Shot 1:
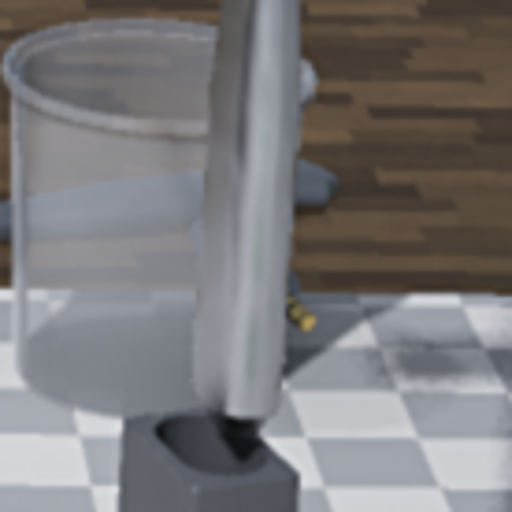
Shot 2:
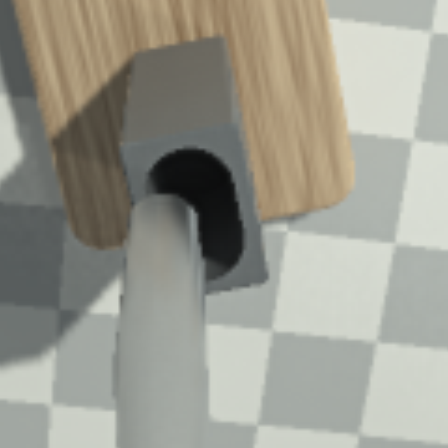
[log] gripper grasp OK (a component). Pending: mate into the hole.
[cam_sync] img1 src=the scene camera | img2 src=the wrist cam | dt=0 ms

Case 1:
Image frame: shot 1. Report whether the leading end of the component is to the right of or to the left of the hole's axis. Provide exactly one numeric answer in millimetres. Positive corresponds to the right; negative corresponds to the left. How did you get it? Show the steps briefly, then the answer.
Leading end at [233, 422], hole at [210, 444]
Gap along the axis ≈ 1.7 mm
Pushed straight in, it lands at [232, 434]
Its miss has a component of 21.7 px to the right
Scale that way ≈ 8.1 px/mm
Offset = 21.7 / 8.1 = 2.7 mm
Final answer: 2.7
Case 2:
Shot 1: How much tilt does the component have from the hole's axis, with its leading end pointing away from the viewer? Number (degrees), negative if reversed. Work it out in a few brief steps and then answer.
Leading end at [233, 422]
50 mm back along its center line: [259, 40]
If it were straight, that would be at [259, 40]
The difference has a component of 0.0 px away from the viewer
At about 2.62 px/mm, that's 0.0 / 2.62 = 0.0 mm
Its rear end leans asin(0.0 / 50) = 0° that way
Final answer: 0
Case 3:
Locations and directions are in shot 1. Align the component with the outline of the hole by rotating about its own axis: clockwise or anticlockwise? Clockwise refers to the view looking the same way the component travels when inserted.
anticlockwise
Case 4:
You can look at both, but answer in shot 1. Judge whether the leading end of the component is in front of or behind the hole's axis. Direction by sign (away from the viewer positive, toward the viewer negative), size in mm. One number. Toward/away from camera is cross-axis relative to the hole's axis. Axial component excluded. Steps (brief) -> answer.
Shot 1: leading end at [233, 422], hole at [210, 444]
Shot 2: leading end at [166, 240], hole at [195, 215]
Let g be the gap along the axis, d the offset away from shot 1's camera, and s the offset to the right in shot 1
s ≈ 2.7 mm
In shot 1 it looks 3.0 mm out along the axis: 0.91 g + 0.42 d = 3.0
In shot 2 it looks 3.0 mm out along the axis: 0.33 g + 0.9 d - 0.28 s = 3.0
Solving: g = 1.6 mm, d = 3.6 mm
Final answer: 3.6
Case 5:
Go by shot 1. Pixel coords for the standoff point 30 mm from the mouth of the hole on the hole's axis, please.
[225, 217]
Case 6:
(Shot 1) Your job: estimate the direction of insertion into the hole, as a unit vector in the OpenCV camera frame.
[-0.04, 0.96, 0.26]
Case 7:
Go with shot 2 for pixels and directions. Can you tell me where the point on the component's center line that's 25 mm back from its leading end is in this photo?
[164, 321]
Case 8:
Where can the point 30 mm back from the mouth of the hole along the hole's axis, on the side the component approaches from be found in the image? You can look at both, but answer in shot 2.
[197, 311]
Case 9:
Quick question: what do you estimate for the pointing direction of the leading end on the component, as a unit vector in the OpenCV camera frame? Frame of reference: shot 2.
[0.00, -0.48, 0.88]
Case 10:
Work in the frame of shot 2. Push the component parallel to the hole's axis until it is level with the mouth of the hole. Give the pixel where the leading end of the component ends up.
[166, 236]
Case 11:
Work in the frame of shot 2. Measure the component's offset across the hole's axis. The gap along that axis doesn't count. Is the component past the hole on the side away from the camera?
Yes
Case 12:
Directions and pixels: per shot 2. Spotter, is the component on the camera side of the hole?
No
